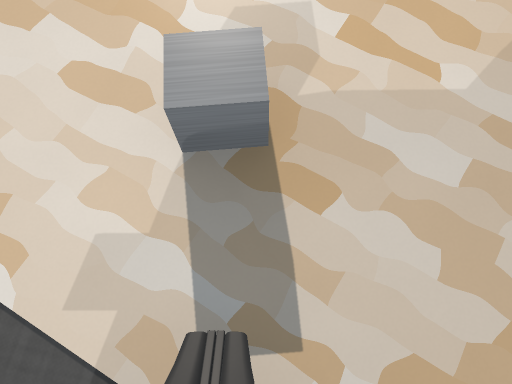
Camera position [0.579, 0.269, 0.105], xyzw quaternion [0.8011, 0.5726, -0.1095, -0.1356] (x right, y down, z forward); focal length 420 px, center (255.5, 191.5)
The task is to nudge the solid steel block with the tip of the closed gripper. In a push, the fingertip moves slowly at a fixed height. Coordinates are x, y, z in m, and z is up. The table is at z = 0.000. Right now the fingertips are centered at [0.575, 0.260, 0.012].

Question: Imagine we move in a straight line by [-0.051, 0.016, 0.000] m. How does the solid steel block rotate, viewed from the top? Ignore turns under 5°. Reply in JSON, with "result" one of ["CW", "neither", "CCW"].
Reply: {"result": "neither"}

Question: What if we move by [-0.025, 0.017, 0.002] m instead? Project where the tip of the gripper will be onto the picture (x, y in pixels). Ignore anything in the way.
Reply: [255, 209]
